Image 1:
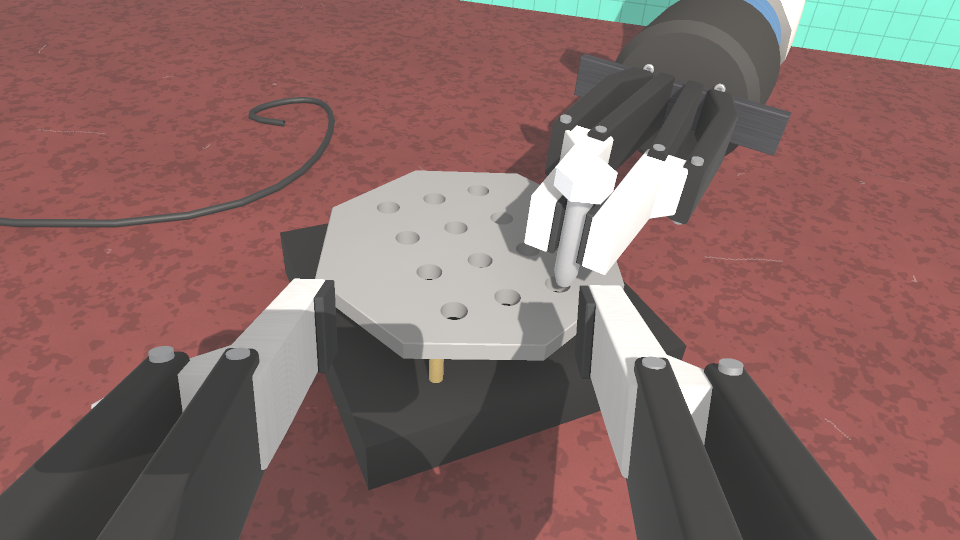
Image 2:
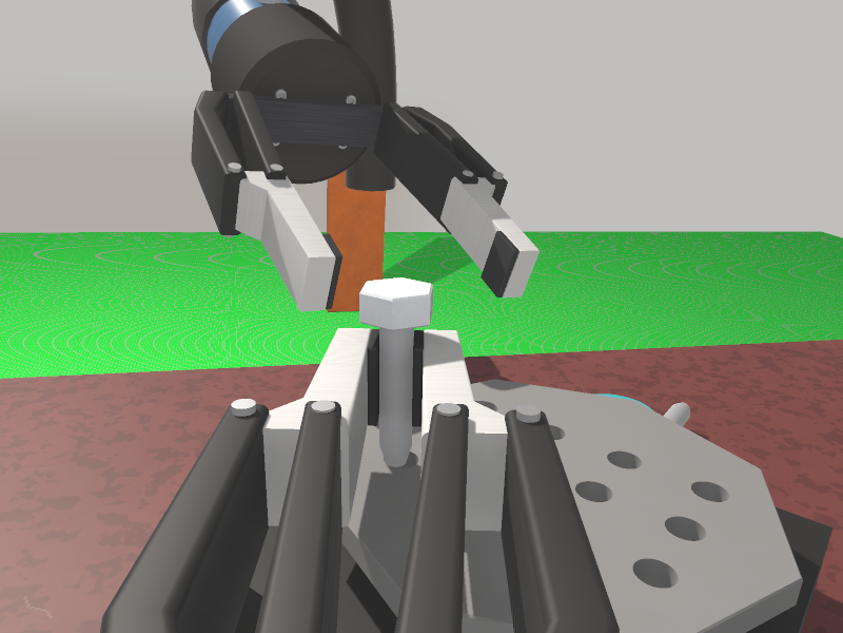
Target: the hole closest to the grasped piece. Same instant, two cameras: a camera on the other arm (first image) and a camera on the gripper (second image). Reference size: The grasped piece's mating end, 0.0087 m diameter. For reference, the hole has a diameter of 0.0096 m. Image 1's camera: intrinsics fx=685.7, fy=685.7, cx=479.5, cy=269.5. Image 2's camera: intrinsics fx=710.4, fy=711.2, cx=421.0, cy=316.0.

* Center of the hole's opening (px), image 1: (557, 284)
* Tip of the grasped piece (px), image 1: (563, 282)
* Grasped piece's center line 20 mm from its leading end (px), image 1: (572, 239)
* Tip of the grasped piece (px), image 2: (395, 461)
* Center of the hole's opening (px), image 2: (401, 458)
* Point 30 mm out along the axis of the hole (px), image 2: (406, 357)
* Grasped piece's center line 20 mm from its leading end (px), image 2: (396, 393)
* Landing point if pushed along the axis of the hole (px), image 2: (395, 462)
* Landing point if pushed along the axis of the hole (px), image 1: (563, 282)
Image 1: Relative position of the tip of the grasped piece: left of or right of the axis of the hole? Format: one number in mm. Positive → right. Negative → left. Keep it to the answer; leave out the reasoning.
2.0
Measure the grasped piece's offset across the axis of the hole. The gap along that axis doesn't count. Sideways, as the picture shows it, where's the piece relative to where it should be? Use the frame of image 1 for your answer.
Too far right
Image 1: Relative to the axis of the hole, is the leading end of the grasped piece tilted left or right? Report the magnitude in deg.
2° left
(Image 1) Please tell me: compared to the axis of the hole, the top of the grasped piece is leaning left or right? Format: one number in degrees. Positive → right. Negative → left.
2
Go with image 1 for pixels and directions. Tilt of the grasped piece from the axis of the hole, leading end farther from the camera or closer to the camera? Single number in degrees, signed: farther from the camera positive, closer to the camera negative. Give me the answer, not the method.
1
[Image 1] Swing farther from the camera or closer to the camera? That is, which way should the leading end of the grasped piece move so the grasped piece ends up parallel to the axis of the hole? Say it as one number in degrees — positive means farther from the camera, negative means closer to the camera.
-1
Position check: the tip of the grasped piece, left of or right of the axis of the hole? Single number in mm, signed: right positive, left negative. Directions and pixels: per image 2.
-1.5
